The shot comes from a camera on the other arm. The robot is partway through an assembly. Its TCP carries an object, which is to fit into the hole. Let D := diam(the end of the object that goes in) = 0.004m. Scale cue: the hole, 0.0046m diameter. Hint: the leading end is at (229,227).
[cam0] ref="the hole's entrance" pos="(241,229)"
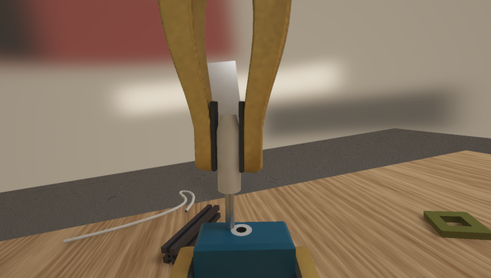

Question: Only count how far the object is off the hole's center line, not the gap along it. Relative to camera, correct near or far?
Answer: Near

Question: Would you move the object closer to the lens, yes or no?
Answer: Yes

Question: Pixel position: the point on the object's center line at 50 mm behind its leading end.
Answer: (228,115)

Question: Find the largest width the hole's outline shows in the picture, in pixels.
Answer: 10 px

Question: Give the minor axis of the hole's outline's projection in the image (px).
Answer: 6 px

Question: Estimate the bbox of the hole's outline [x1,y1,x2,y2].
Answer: [236, 226, 246, 232]

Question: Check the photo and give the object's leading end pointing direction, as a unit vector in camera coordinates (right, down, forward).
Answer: [0.00, 0.99, 0.17]

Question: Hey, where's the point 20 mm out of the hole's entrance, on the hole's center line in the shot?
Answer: (241,186)

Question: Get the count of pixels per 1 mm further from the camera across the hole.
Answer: 1.3

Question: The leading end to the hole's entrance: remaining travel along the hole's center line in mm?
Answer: 0.2 mm

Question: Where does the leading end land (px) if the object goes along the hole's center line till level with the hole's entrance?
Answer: (229,227)
